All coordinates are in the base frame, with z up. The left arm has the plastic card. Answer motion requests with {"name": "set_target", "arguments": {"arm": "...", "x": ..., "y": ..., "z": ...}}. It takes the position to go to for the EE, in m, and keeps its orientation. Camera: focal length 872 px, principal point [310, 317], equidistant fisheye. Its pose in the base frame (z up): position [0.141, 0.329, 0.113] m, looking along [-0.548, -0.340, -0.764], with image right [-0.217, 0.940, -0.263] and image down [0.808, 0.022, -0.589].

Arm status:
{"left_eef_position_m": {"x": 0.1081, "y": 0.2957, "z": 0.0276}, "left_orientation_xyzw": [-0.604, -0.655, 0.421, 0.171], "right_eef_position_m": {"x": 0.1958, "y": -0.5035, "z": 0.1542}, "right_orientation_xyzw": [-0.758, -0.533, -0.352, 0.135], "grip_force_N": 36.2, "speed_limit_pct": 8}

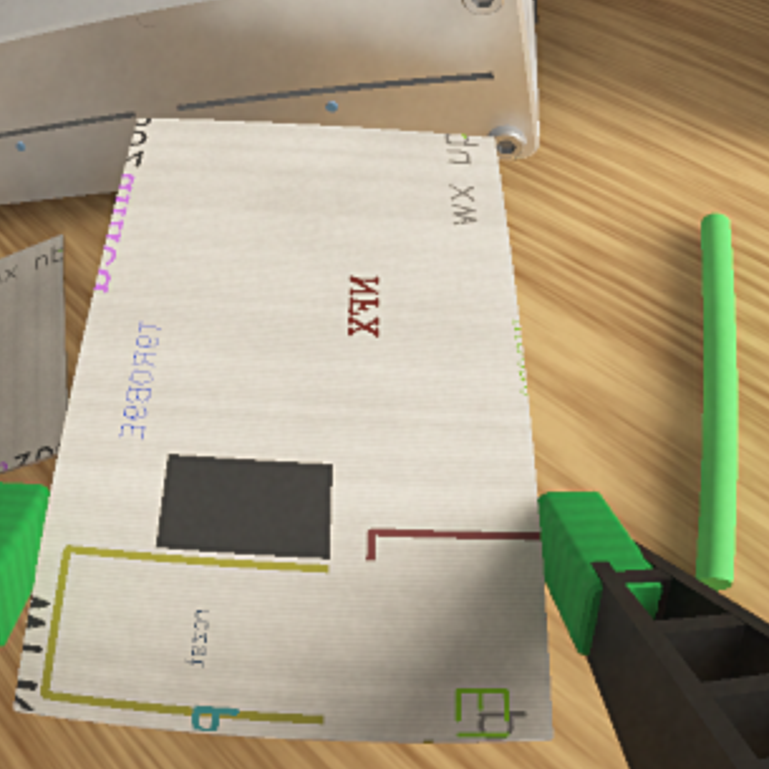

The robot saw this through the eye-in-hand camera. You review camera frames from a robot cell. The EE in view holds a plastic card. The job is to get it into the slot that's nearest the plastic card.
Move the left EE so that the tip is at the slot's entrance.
{"name": "set_target", "arguments": {"arm": "left", "x": 0.0953, "y": 0.2937, "z": 0.0242}}

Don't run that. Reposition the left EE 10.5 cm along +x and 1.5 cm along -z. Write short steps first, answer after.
Now at {"x": 0.1081, "y": 0.2957, "z": 0.0276}
Move by {"x": 0.1050, "y": 0.0000, "z": -0.0150}
x: 0.1081 + 0.1050 = 0.2131
y: 0.2957 + 0.0000 = 0.2957
z: 0.0276 - 0.0150 = 0.0126
Answer: {"name": "set_target", "arguments": {"arm": "left", "x": 0.2131, "y": 0.2957, "z": 0.0126}}
